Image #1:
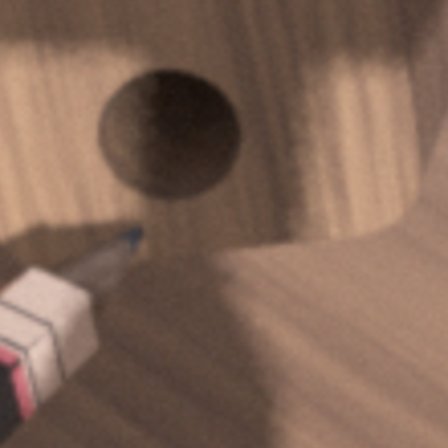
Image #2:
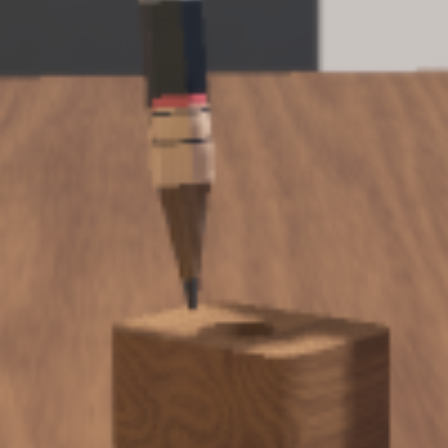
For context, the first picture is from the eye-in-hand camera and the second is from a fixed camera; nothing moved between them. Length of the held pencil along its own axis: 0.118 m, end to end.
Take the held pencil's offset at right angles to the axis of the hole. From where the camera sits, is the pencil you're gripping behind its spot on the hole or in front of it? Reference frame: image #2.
In front
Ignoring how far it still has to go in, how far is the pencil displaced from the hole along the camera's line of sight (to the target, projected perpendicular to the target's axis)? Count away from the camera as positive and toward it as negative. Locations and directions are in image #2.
-3.5 mm
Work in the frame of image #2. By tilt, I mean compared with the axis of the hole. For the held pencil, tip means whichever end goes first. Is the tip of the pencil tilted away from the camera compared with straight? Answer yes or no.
no
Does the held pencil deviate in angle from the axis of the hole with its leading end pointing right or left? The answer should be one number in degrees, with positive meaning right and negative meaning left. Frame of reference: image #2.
3.4
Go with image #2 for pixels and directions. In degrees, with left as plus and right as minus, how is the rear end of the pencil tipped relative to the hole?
+3.4°
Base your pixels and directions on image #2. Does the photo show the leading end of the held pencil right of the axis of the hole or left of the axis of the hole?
left
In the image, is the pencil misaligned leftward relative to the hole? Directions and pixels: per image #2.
Yes
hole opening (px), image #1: (168, 136)
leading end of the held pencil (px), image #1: (140, 230)
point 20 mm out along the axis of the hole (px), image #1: (105, 231)
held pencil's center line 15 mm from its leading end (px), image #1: (69, 298)
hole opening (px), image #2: (237, 330)
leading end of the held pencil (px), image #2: (192, 310)
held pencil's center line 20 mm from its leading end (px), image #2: (183, 180)
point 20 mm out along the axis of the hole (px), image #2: (236, 203)
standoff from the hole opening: 4.0 mm
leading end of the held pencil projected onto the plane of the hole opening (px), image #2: (193, 335)
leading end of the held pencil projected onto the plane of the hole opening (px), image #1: (151, 212)
